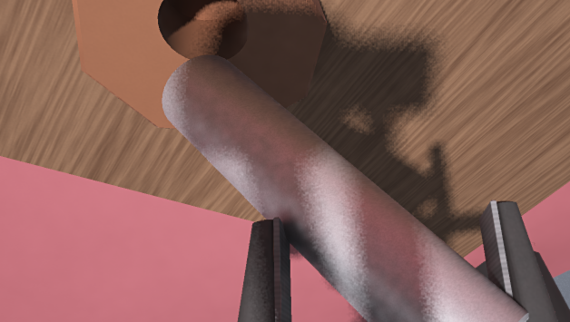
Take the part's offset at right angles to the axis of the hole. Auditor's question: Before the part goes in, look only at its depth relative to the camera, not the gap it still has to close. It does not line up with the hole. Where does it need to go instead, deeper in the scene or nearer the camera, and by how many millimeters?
Nearer the camera, 12.7 mm
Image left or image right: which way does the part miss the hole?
Image left
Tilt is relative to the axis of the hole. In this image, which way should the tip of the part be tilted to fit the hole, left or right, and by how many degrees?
Right, 28.6 degrees
